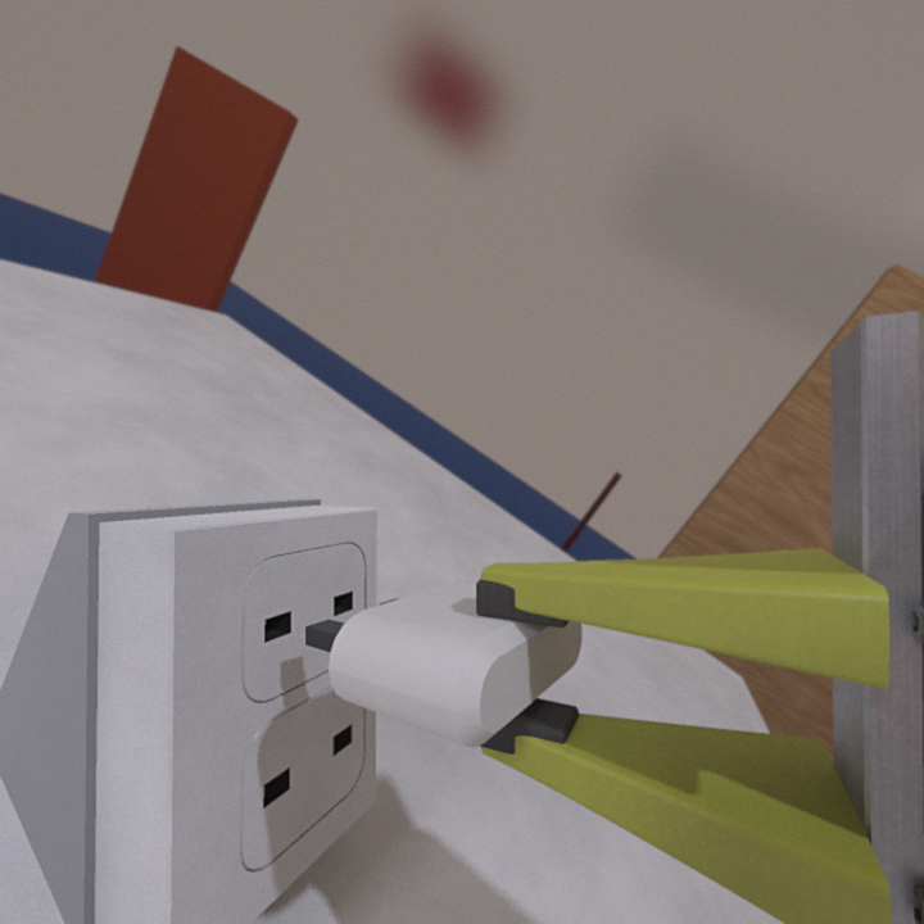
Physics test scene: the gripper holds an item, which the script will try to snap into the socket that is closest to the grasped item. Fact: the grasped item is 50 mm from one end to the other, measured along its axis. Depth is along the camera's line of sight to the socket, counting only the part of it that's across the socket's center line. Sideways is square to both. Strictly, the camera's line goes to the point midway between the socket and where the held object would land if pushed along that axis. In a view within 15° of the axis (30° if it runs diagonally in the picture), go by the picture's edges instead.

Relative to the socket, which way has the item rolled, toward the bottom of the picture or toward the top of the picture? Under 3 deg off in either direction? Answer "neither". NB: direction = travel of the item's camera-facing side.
neither
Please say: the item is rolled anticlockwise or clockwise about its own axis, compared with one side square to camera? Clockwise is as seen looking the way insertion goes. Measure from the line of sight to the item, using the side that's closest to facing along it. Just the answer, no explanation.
anticlockwise
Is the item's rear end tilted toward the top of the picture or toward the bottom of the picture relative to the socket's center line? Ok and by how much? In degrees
down, 2 deg
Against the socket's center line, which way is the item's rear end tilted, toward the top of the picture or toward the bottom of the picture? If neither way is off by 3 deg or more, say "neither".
neither
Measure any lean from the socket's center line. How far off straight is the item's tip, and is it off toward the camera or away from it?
8°, away from the camera
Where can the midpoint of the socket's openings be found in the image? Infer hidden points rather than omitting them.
(313, 613)
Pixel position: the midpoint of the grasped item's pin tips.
(354, 619)
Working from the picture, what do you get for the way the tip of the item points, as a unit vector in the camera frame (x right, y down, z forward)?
[-0.82, 0.02, 0.57]
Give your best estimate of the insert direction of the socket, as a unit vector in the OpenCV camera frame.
[-0.89, 0.00, 0.45]
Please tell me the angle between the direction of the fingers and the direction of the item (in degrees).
9 deg
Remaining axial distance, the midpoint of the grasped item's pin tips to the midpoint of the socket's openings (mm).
13 mm
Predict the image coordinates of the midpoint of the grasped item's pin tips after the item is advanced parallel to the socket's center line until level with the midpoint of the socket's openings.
(314, 611)
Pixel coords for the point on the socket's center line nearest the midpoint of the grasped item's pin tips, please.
(353, 621)
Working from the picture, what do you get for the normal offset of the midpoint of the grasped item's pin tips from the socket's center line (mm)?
1 mm
